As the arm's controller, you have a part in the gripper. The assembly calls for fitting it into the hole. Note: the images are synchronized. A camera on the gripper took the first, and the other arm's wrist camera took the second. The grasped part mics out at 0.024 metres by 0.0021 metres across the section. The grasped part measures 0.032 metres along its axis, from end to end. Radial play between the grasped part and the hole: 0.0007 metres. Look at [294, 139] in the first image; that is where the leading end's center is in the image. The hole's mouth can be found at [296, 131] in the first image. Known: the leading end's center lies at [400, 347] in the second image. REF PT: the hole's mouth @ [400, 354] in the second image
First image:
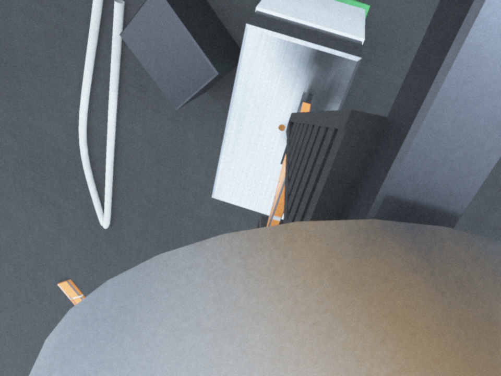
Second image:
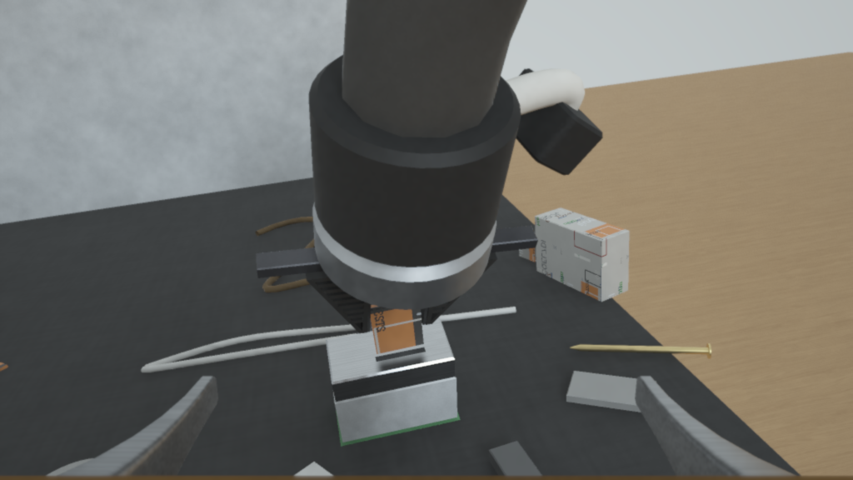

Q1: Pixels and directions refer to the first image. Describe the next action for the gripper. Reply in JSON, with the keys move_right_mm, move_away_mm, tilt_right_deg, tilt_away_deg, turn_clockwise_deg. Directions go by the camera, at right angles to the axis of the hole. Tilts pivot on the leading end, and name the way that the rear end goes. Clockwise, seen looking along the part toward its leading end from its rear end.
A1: {"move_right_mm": 0.1, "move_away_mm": 0.1, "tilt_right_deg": -1, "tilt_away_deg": -2, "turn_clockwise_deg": 0}
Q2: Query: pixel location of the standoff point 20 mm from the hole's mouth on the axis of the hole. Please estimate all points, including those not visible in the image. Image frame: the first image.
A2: [286, 170]
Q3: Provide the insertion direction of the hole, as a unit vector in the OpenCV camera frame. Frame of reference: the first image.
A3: [0.22, -0.60, 0.77]
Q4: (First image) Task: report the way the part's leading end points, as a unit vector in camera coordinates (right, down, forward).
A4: [0.20, -0.63, 0.75]
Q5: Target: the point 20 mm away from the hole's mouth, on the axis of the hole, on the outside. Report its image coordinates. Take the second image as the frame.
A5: [397, 325]
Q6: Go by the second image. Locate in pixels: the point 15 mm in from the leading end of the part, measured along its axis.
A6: [397, 327]
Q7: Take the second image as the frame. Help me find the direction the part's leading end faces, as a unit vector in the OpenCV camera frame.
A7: [0.07, 0.78, 0.62]
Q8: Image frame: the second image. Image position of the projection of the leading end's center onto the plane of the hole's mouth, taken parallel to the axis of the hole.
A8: [400, 354]
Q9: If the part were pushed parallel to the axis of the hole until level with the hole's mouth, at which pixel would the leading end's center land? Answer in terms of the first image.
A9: [296, 131]
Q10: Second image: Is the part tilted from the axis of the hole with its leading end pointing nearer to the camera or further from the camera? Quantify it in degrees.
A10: 2° further
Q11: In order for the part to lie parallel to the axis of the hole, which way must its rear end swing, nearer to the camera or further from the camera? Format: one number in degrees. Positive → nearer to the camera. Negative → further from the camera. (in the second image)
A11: -2
